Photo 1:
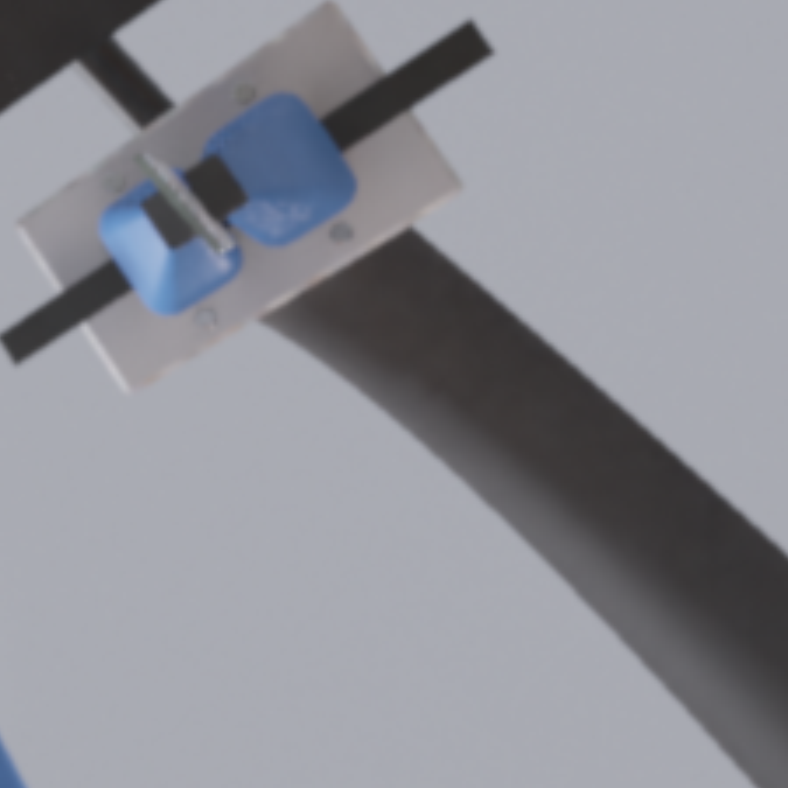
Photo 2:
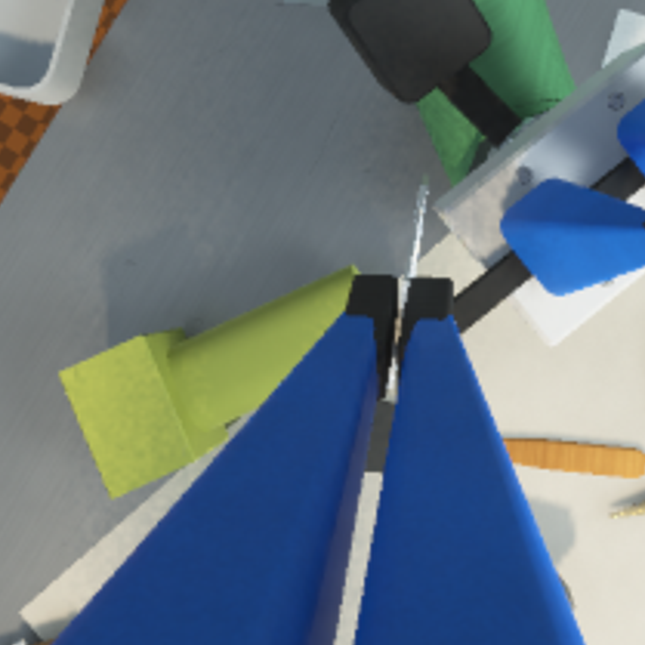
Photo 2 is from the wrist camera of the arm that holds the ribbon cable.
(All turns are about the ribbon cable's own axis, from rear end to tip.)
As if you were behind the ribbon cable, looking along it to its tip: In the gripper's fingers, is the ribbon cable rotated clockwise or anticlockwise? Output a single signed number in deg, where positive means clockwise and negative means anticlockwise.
7
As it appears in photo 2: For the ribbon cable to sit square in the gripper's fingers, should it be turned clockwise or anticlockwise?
Anticlockwise
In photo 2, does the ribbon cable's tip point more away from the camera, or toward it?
Away
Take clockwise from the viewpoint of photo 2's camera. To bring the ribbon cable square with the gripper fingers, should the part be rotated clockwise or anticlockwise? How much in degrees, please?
Anticlockwise, 7 degrees
